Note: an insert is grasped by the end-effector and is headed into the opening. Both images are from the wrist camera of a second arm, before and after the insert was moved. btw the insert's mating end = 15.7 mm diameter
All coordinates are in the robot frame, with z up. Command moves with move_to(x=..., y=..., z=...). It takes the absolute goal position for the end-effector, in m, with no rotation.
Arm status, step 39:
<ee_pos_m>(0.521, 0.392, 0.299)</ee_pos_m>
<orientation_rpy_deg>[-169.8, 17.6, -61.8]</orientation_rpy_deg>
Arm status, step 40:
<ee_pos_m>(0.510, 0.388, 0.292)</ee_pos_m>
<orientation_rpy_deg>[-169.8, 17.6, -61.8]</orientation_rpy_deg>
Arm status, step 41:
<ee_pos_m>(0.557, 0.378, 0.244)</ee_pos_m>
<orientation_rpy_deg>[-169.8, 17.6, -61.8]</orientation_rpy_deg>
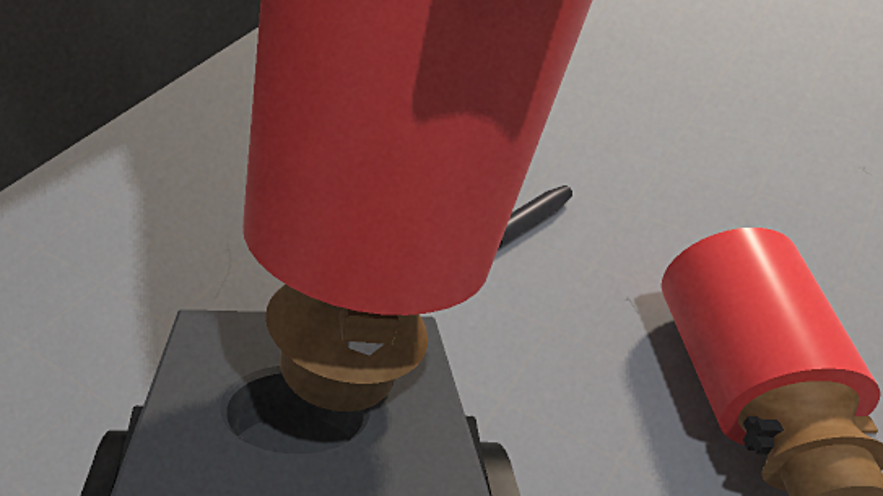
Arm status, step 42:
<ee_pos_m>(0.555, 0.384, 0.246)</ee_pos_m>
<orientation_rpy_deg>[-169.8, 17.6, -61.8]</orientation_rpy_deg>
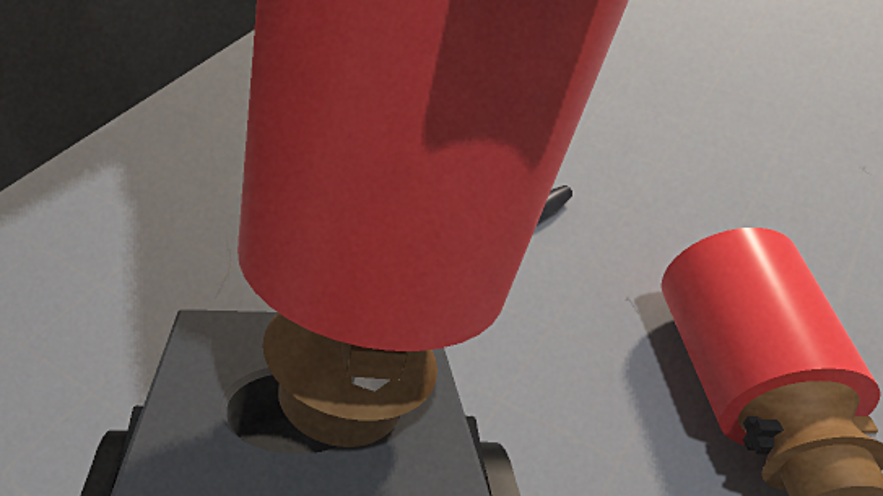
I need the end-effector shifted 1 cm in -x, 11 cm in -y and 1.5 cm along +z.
move_to(x=0.545, y=0.274, z=0.261)
